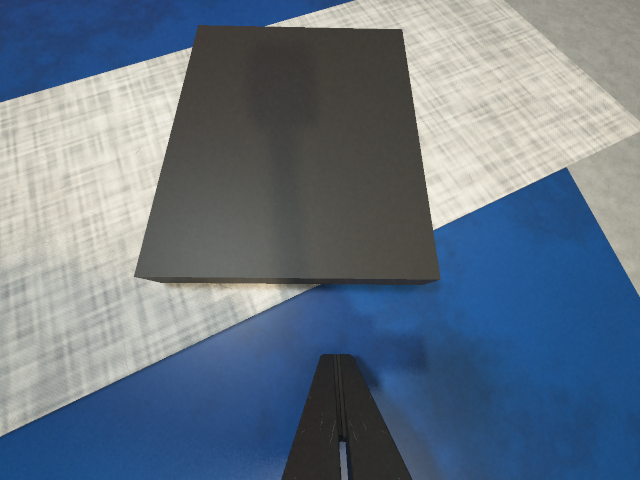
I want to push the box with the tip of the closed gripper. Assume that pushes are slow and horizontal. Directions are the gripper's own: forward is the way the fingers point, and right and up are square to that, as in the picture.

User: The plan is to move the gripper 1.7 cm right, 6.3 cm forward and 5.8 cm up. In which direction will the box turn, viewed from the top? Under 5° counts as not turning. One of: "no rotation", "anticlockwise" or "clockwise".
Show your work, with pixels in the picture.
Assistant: The push goes from [336, 356] to [362, 202].
In the picture, it goes mostly up.
The center of mass is at [297, 139].
The push's line passes right of the center of mass.
Pushing up, right of the center of mass, turns it counterclockwise.
Answer: anticlockwise

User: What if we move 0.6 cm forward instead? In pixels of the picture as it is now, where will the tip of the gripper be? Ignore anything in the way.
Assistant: [335, 346]

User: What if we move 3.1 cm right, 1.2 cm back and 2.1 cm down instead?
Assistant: [397, 404]
